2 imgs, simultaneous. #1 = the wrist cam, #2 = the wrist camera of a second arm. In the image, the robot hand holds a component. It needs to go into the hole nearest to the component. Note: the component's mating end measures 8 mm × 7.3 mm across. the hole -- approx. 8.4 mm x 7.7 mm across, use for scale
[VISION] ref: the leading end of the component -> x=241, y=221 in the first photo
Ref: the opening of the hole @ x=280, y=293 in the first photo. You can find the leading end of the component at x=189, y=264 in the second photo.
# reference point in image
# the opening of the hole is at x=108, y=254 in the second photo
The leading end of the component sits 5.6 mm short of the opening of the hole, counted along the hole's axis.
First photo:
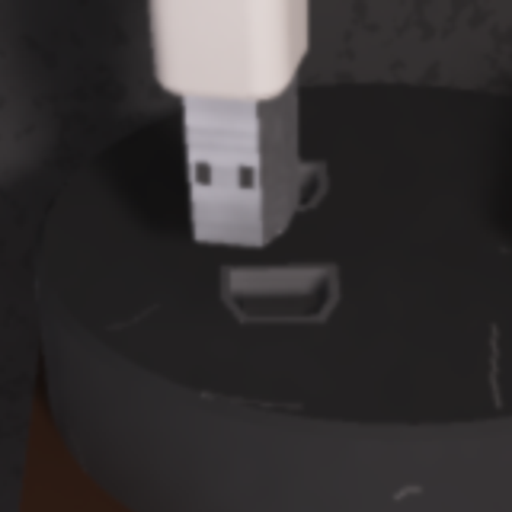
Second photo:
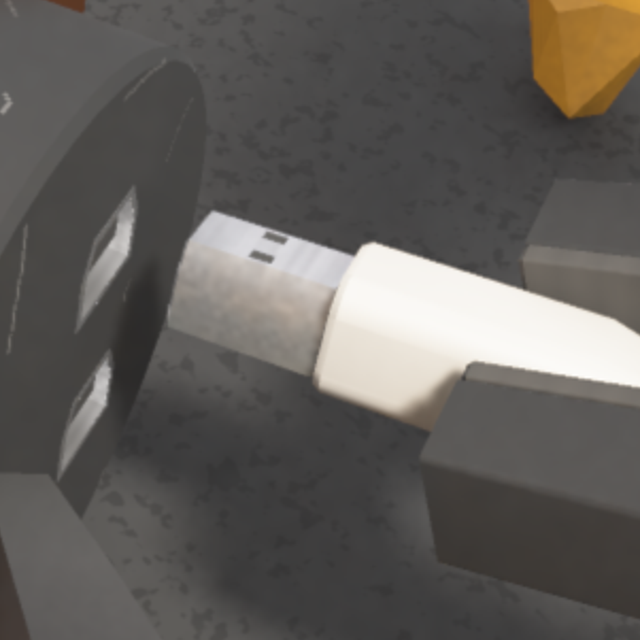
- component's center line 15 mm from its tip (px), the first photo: x=230, y=25
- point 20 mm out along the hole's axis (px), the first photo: x=283, y=33
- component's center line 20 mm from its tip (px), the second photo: x=444, y=349
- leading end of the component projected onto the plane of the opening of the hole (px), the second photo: x=125, y=237
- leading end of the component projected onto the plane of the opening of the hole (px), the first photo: x=242, y=287

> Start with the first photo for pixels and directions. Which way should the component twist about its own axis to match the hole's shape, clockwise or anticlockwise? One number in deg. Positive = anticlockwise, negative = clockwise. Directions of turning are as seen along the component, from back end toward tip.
16.3

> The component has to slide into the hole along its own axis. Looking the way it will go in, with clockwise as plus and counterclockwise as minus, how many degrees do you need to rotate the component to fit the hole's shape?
-16.3°

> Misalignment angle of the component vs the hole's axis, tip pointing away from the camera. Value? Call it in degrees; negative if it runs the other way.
2.8

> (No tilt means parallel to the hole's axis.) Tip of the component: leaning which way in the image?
Right

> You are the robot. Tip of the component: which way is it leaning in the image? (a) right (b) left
a

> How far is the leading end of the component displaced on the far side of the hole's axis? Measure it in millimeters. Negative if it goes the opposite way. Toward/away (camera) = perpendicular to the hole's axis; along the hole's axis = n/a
0.9

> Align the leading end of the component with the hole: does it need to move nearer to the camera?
yes
